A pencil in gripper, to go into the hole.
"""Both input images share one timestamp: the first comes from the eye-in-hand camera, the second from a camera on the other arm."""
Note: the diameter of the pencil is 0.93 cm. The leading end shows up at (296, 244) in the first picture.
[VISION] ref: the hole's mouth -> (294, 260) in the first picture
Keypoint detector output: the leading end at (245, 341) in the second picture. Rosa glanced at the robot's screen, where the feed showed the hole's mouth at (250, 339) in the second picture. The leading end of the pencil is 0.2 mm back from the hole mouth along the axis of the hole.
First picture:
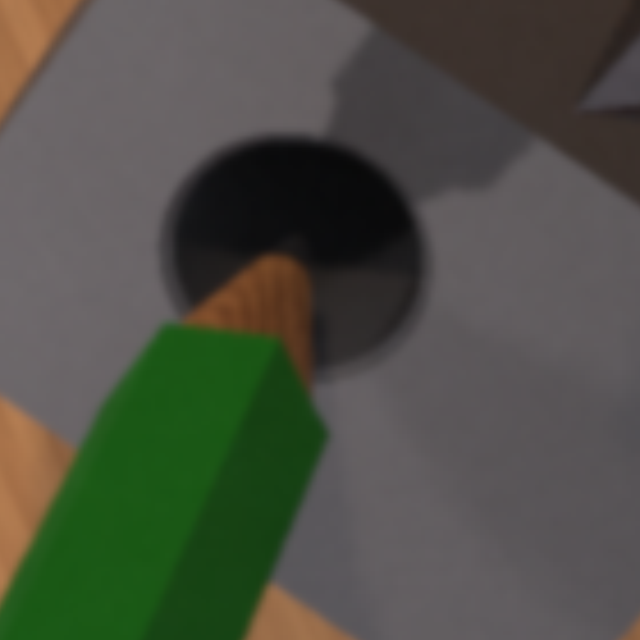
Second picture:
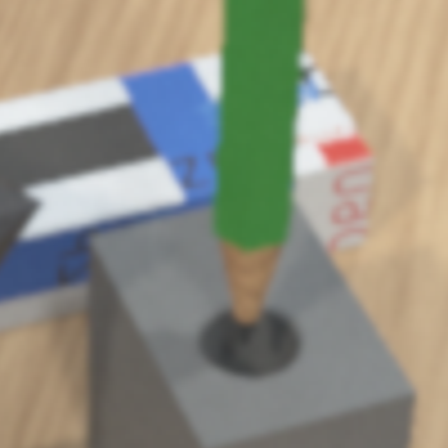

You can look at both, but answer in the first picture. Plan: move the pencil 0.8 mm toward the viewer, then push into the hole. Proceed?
Not yet. That move goes the wrong way. Move the pencil 0.8 mm away from the viewer. Then guide it straight in.
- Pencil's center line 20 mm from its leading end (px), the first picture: (205, 441)
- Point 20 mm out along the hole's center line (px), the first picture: (202, 457)
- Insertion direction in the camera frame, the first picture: [0.33, -0.46, 0.83]
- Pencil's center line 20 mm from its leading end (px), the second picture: (253, 209)
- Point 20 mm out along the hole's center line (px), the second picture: (258, 206)
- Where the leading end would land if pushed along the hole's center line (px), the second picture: (245, 342)
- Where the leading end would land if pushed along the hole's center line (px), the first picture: (297, 243)
